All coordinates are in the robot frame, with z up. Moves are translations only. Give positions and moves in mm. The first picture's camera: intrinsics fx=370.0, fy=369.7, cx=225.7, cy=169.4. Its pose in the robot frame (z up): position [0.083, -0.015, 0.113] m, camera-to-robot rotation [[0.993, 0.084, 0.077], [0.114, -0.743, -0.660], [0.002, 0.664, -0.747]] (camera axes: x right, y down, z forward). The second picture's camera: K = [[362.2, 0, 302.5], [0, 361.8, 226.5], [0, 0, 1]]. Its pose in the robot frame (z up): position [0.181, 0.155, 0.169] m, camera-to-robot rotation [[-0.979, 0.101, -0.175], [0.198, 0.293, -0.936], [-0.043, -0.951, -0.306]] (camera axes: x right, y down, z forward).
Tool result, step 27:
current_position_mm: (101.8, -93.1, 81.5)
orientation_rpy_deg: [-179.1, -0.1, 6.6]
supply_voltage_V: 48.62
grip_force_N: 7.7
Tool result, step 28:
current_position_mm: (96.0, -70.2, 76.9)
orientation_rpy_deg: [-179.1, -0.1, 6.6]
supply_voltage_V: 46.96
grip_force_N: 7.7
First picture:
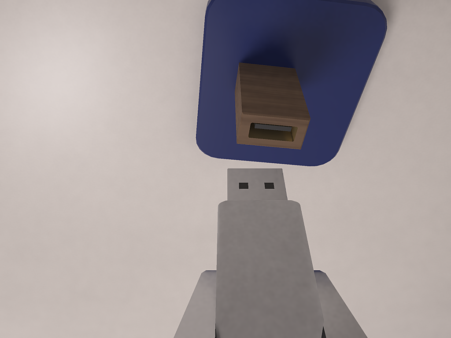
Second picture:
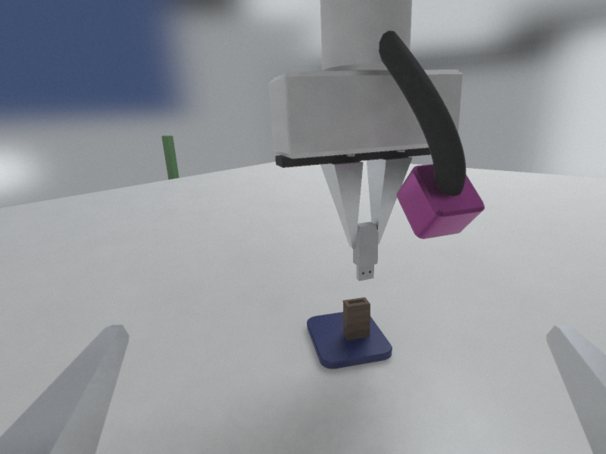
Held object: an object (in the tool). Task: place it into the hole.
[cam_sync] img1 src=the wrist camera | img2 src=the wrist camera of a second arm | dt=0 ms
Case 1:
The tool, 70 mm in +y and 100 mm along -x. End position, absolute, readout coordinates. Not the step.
(-4.0, -0.2, 76.9)
